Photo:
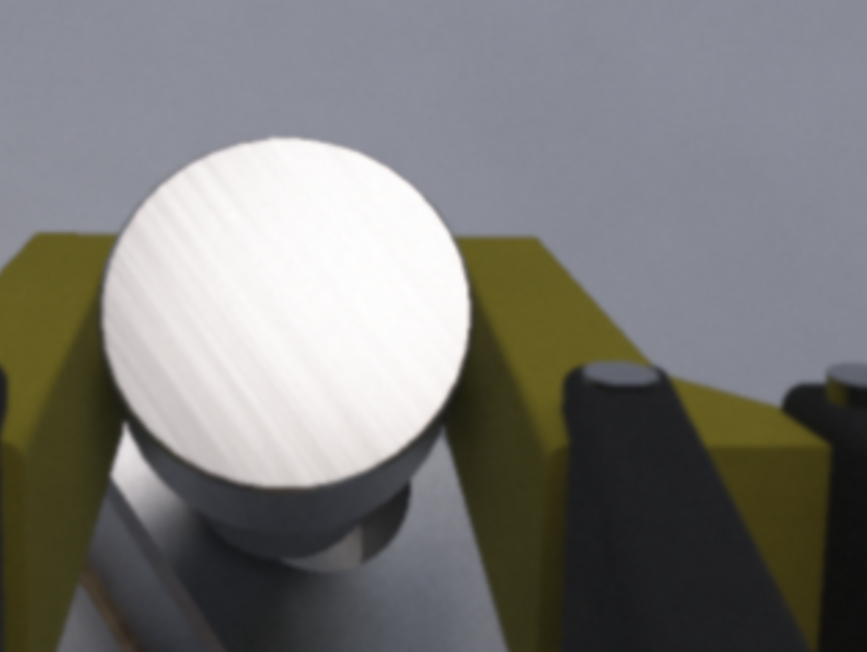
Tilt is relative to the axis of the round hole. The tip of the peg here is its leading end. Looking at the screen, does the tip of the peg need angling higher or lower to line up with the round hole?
Lower

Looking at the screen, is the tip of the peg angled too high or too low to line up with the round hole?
Too high

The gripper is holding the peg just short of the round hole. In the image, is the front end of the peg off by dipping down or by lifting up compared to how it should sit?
up

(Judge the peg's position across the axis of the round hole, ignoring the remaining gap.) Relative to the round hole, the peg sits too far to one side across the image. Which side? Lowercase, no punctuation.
left

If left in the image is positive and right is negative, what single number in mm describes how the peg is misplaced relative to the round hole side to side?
+5.1 mm

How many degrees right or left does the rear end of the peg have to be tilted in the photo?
11° right.

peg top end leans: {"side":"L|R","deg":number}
{"side":"L","deg":11}

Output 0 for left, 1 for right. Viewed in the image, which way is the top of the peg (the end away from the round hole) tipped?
0
